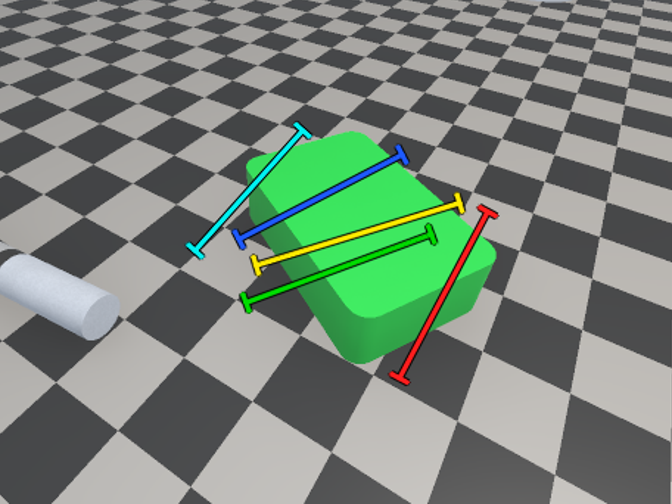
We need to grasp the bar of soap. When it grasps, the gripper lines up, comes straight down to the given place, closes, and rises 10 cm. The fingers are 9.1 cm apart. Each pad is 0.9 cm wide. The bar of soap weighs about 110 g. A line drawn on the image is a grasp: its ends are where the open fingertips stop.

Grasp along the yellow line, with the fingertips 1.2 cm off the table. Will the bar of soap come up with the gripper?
Yes.
